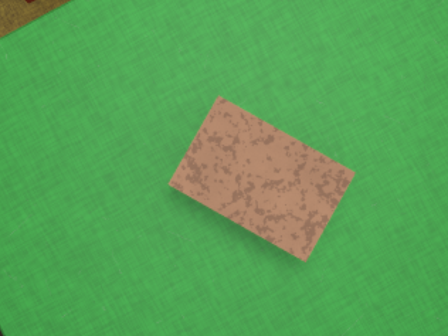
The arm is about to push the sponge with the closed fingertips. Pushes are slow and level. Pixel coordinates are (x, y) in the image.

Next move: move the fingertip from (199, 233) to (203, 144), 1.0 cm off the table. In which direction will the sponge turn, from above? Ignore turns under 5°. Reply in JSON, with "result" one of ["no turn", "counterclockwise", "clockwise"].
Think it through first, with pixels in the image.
In the image, it goes mostly up.
The center of mass is at (260, 178).
The push's line passes left of the center of mass.
Pushing up, left of the center of mass, turns it clockwise.
Answer: {"result": "clockwise"}
